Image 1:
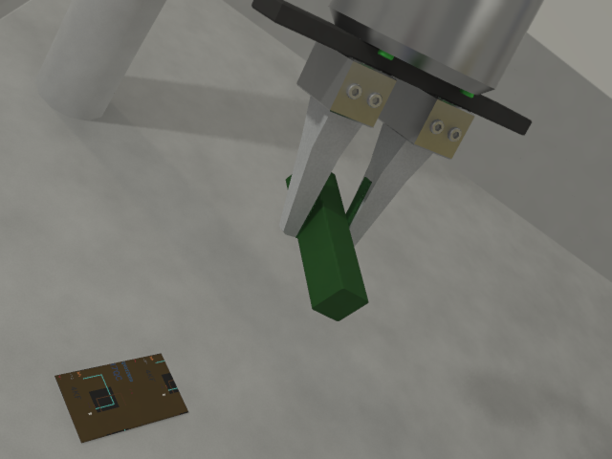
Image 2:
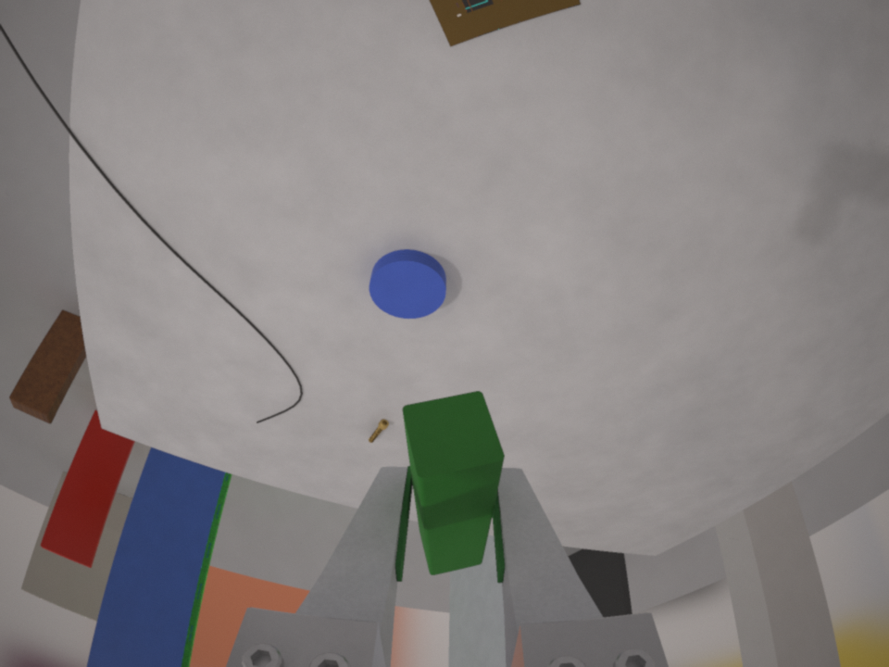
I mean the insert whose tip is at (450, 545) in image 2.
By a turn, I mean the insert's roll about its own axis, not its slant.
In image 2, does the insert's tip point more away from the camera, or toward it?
Away

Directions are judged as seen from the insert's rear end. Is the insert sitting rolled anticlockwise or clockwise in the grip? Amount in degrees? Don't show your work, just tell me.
14° anticlockwise

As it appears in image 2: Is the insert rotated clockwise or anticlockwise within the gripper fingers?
Anticlockwise

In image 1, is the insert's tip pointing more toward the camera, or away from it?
Toward
